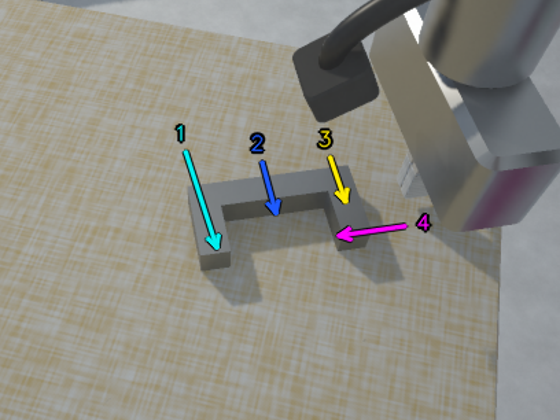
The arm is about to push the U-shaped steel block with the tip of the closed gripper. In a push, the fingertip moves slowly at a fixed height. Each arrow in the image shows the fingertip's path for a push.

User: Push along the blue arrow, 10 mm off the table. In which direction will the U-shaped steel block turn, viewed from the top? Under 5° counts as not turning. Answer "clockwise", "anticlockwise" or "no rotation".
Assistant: no rotation
